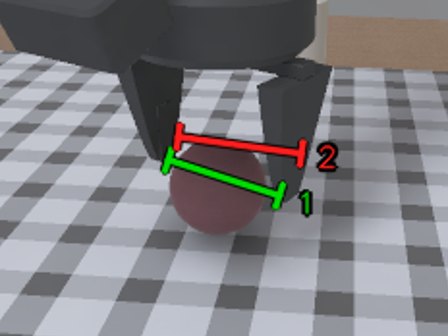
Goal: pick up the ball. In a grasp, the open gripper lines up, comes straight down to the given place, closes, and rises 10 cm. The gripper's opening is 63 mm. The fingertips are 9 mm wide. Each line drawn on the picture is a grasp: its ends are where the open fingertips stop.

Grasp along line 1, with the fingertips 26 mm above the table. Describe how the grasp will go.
It's held firmly, and lifts cleanly.
